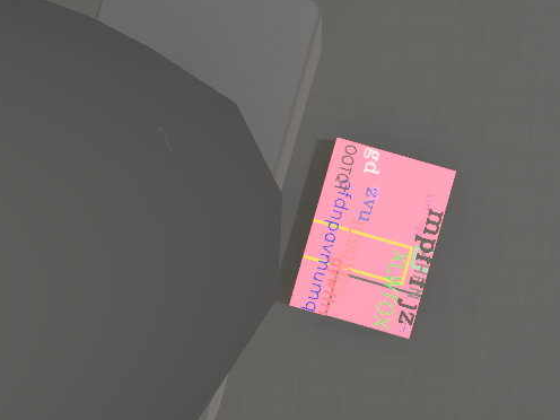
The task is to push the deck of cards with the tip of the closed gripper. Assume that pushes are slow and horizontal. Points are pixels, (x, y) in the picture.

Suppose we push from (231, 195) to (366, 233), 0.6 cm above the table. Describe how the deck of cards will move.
It slides along with almost no turn.
